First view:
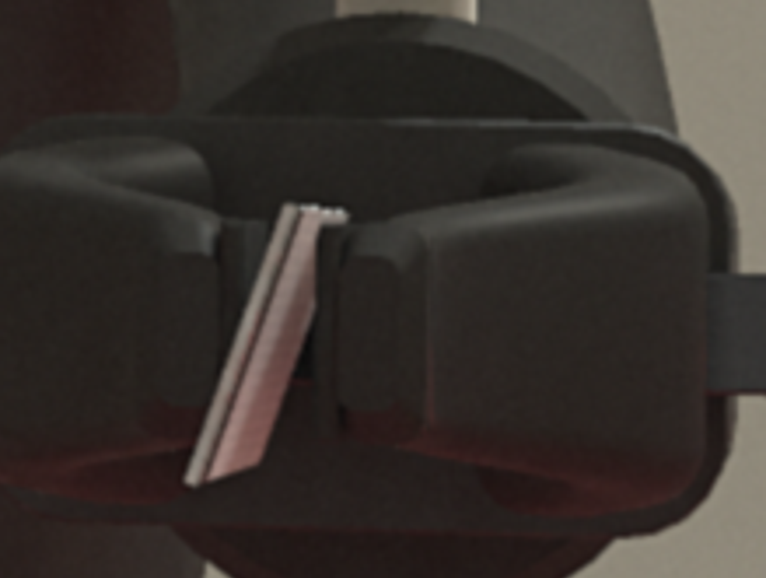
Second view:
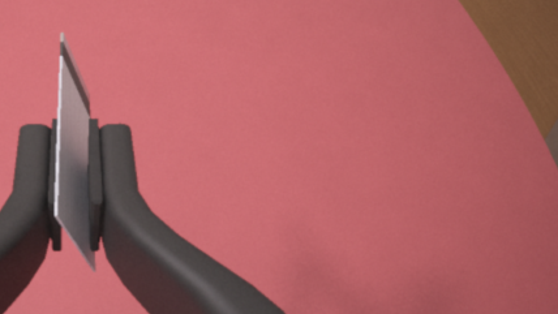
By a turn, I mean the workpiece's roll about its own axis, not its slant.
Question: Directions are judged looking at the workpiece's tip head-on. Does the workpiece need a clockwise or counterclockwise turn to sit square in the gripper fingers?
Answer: Counterclockwise

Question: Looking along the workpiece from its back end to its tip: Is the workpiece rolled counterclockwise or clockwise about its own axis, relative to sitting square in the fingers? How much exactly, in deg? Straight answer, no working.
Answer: Counterclockwise, 18.7°
